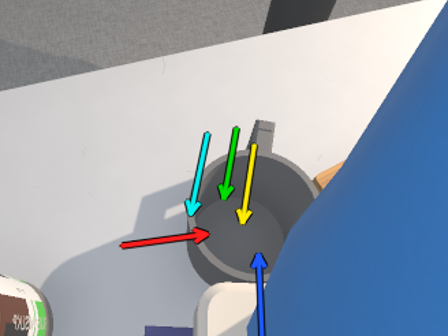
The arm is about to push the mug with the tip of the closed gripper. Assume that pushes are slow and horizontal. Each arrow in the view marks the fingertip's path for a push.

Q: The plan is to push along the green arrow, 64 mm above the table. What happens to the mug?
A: It slides, and turns counterclockwise by about 15° (seen from above).

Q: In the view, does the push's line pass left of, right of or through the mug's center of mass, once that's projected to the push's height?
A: Left of it

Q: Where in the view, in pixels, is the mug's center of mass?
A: [245, 221]

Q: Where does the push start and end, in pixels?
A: From [236, 128] to [224, 197]
